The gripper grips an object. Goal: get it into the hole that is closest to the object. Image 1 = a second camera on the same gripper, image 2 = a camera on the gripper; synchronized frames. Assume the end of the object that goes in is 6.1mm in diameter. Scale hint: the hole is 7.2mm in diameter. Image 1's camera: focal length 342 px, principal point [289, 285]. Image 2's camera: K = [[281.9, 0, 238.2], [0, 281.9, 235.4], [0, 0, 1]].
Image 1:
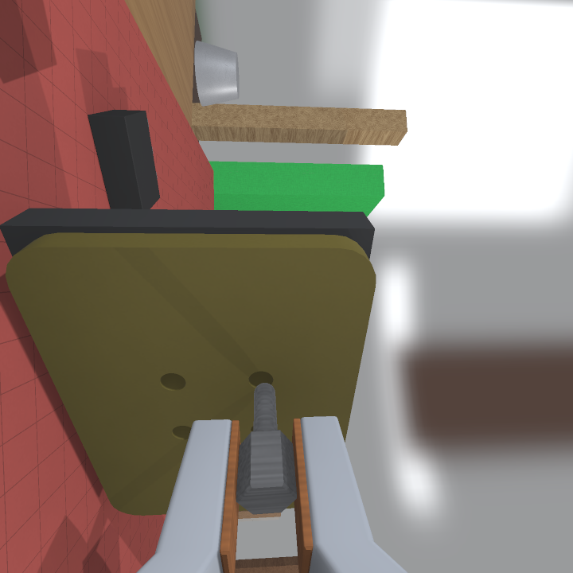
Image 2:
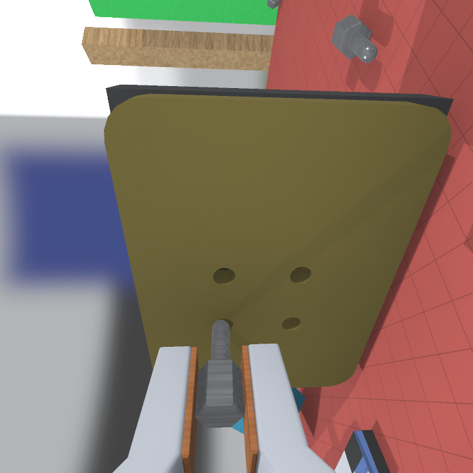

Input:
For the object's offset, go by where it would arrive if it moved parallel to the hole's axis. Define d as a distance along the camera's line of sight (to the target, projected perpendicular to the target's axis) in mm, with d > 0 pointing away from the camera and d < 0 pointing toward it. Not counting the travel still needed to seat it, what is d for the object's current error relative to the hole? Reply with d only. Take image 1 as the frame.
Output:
2.2
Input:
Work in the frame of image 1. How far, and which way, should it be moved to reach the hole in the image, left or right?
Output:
1.1 mm left
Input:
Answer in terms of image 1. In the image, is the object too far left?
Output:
No
